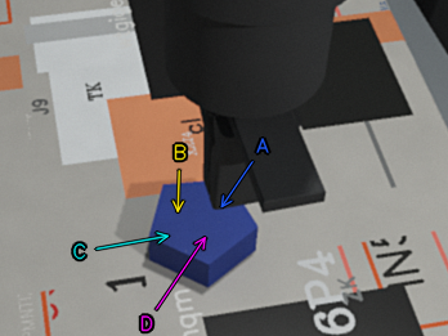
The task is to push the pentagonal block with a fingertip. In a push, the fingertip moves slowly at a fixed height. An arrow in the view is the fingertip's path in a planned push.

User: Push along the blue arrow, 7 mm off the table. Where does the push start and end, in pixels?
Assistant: From [252, 161] to [221, 206]

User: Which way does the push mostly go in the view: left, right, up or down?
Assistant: down

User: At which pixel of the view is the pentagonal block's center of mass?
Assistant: [200, 229]

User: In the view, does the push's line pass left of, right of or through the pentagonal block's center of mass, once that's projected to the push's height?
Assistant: Through it

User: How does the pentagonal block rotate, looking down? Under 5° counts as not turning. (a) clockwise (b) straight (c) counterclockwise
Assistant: b
